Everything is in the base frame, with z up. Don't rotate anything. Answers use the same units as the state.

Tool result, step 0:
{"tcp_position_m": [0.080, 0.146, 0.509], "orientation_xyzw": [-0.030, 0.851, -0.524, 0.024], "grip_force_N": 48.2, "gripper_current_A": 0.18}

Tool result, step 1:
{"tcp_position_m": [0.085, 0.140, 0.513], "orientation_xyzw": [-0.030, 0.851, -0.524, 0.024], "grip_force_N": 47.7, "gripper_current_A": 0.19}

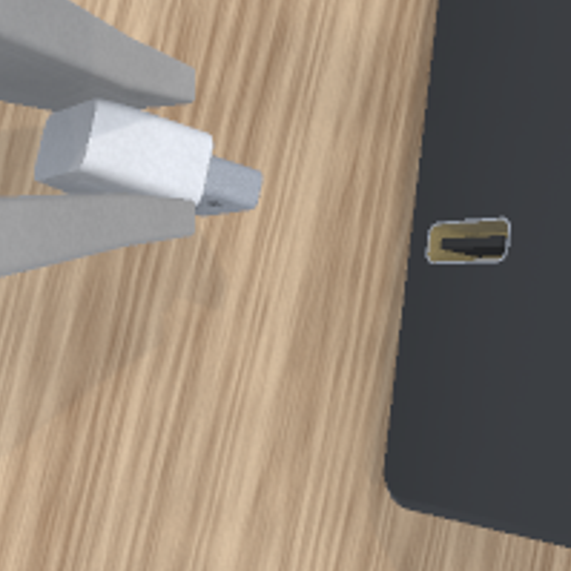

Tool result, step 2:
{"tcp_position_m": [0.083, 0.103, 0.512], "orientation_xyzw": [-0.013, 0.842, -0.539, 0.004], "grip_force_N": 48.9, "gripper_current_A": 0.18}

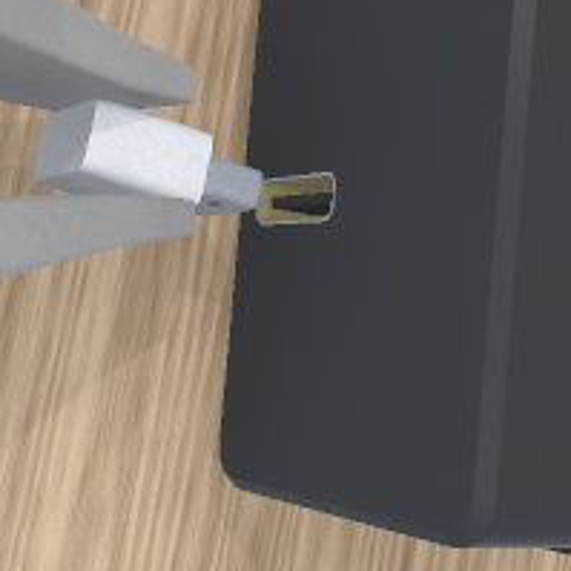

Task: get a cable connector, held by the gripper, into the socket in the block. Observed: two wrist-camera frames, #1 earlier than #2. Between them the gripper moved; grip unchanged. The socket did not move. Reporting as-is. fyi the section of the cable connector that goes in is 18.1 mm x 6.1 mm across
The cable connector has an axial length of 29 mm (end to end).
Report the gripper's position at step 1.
[0.085, 0.140, 0.513]
